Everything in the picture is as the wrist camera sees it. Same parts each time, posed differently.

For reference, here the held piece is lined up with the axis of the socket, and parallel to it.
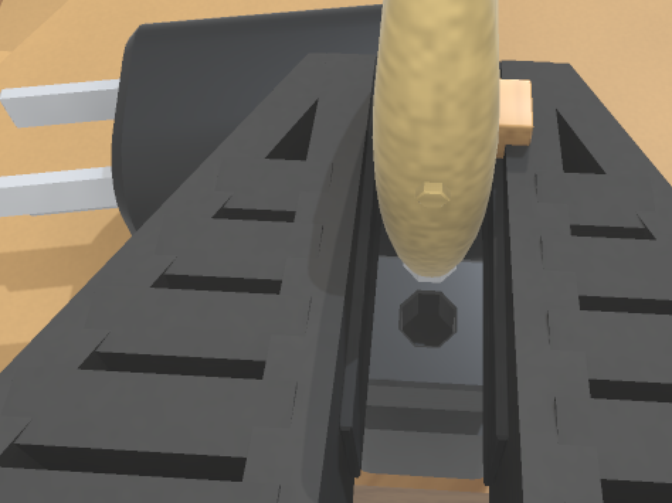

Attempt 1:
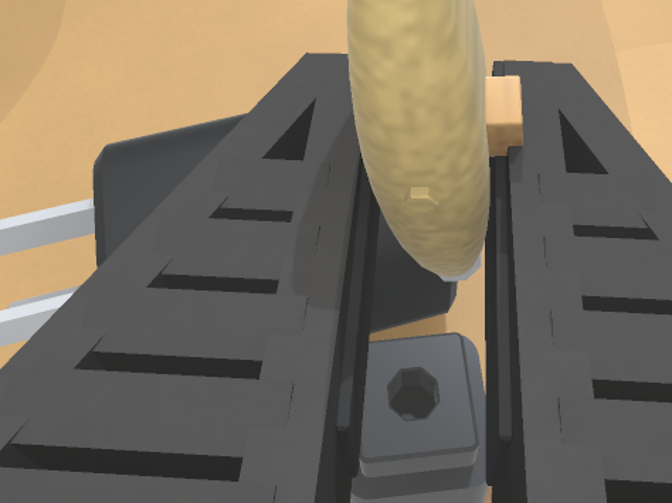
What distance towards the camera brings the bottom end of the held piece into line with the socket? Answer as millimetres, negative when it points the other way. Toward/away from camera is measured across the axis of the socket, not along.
2.0

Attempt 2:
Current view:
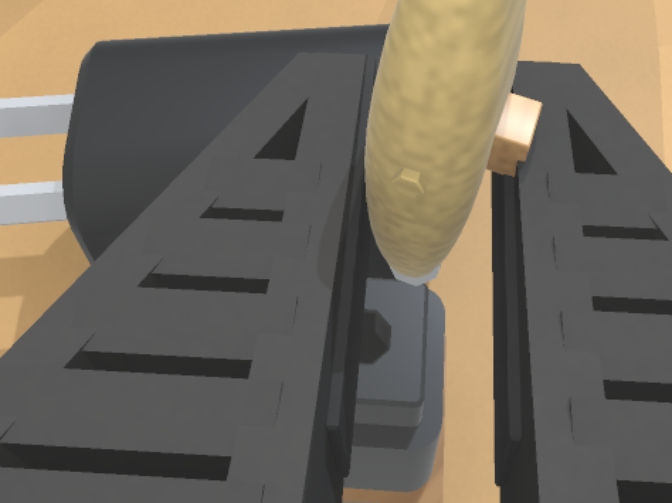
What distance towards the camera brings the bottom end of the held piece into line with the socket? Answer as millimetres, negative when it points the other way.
-0.3
